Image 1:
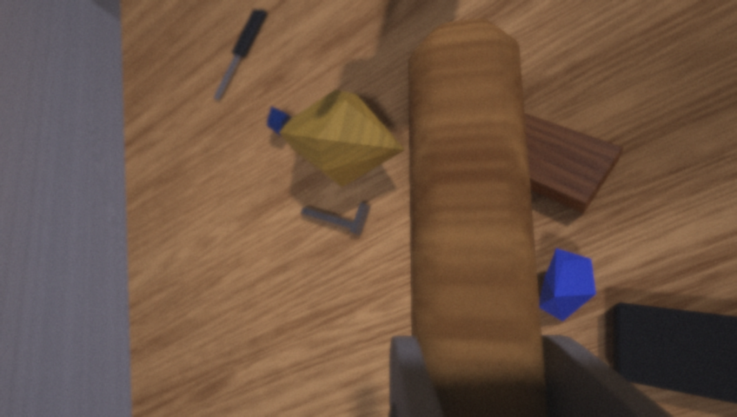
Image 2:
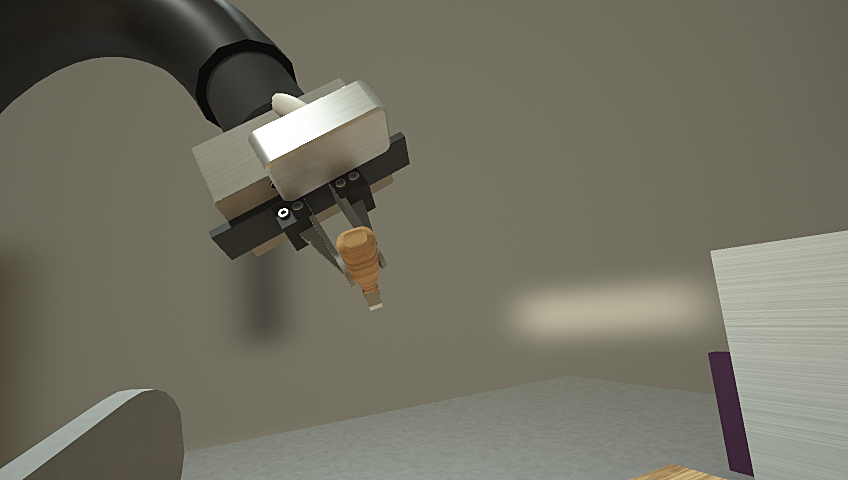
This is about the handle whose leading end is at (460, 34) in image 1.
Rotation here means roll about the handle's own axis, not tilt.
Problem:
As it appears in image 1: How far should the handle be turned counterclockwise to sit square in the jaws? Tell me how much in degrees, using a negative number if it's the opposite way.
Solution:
-13
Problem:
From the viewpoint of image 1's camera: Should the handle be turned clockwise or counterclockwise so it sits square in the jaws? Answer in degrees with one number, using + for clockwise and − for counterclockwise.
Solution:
13
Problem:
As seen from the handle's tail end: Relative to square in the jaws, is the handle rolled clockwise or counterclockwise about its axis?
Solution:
Counterclockwise
